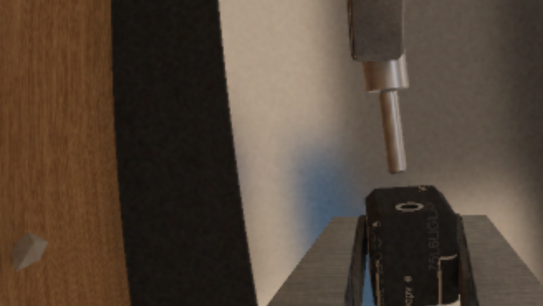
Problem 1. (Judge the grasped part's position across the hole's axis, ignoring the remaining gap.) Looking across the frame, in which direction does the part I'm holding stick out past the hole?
To the left.
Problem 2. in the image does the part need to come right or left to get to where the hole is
right
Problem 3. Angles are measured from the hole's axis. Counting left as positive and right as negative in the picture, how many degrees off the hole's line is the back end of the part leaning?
5°
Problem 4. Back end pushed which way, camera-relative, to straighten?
Toward the camera.
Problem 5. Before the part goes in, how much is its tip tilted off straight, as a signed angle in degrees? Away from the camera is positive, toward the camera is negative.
-10°
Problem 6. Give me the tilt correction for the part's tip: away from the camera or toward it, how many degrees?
Away from the camera, 10°
